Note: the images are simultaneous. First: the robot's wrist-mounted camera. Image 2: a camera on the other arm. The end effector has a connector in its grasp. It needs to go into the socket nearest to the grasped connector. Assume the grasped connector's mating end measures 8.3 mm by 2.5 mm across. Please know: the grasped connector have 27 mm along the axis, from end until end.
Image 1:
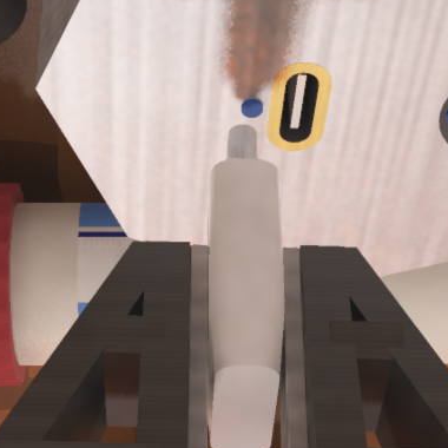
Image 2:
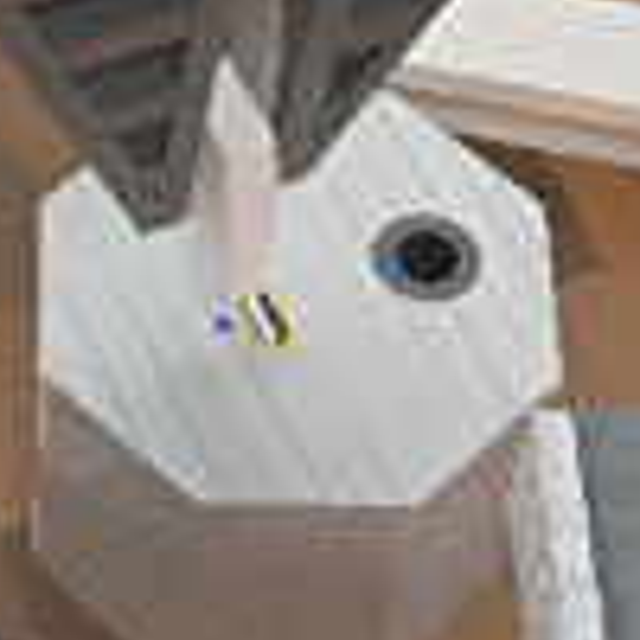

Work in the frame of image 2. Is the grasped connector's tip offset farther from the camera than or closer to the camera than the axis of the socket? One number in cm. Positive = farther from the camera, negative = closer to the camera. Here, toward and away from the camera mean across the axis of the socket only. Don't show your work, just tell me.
-0.3
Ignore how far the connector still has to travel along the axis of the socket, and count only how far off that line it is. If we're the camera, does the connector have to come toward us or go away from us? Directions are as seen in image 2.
away from us
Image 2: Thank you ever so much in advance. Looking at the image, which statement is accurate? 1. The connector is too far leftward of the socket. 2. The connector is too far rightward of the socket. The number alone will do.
1
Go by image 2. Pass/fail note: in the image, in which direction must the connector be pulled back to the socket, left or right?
Right
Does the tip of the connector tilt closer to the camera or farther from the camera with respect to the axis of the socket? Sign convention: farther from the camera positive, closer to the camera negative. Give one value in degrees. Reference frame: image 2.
0
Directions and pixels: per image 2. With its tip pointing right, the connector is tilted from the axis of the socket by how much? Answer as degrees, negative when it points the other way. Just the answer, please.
2
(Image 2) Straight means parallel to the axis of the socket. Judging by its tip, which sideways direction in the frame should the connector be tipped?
Left
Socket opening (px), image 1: (298, 108)
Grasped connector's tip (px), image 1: (240, 156)
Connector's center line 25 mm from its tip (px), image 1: (243, 387)
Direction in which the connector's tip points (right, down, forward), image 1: [0.00, -0.82, 0.58]
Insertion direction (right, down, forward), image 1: [-0.02, -0.83, 0.56]
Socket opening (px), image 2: (261, 312)
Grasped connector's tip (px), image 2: (215, 288)
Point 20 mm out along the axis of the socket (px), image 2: (279, 189)
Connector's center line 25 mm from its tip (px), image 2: (226, 124)
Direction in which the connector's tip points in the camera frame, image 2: [0.03, 0.49, 0.87]
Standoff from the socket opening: 0.6 cm
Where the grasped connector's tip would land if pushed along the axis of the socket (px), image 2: (211, 326)
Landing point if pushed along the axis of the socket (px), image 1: (238, 104)
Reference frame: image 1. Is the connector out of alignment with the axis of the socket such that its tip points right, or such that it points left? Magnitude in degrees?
Right, 1°
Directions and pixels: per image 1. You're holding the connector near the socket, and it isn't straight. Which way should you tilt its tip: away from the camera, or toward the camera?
toward
